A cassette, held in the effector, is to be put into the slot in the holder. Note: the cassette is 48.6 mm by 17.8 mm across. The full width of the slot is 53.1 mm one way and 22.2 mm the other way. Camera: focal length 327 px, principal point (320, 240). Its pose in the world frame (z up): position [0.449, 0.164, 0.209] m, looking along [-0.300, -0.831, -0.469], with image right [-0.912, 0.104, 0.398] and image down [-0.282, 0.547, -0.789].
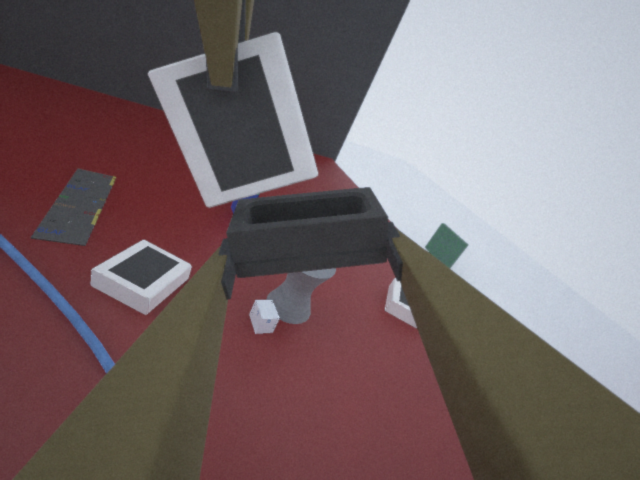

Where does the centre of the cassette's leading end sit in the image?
(263, 187)

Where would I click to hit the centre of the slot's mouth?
(306, 206)

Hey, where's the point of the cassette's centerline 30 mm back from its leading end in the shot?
(238, 116)

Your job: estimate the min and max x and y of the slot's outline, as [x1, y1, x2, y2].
[243, 192, 369, 223]

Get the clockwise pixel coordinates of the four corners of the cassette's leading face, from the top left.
(216, 196), (314, 168), (317, 176), (207, 208)

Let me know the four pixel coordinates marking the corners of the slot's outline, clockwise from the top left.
(249, 202), (360, 192), (369, 210), (243, 223)

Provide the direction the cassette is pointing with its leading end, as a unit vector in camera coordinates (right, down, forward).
[0.26, 0.87, 0.42]

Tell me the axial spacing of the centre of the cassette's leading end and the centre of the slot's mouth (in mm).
10.6 mm

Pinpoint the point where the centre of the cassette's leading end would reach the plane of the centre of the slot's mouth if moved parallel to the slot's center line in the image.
(267, 209)

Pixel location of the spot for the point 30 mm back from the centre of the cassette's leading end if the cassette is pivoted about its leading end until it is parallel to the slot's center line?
(251, 114)

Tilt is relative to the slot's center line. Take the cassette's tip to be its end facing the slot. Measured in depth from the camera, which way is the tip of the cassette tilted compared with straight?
Toward the camera

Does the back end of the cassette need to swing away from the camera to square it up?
No

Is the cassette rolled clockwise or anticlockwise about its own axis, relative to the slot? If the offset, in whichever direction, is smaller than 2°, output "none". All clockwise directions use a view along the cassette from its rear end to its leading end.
none

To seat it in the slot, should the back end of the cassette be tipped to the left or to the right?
right

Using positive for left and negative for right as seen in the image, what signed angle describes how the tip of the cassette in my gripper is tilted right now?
-10°

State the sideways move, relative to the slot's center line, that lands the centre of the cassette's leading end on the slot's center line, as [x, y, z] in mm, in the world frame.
[-15.5, 1.2, 8.1]

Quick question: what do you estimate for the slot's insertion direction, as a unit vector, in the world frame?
[-0.46, 0.08, -0.89]

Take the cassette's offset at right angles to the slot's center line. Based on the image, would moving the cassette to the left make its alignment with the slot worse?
Yes

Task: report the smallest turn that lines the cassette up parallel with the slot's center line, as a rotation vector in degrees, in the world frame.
[-5, -10, 2]

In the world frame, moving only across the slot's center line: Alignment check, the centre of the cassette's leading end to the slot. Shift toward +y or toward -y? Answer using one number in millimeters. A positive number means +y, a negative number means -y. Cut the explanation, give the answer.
1.2

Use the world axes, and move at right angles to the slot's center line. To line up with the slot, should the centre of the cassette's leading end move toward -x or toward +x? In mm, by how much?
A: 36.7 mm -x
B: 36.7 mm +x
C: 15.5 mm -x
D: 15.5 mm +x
C
